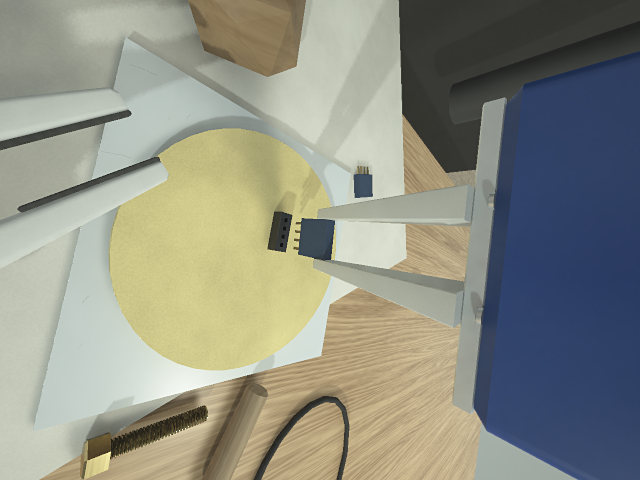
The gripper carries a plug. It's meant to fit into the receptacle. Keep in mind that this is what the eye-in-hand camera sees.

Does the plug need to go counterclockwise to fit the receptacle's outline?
No
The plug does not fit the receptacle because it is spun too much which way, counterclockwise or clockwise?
counterclockwise
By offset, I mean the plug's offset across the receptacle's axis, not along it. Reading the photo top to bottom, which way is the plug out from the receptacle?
Toward the bottom
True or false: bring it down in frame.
False
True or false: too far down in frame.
True
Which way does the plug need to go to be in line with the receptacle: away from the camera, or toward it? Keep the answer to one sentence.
It needs to go toward the camera.
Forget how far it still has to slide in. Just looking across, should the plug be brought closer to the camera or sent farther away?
closer
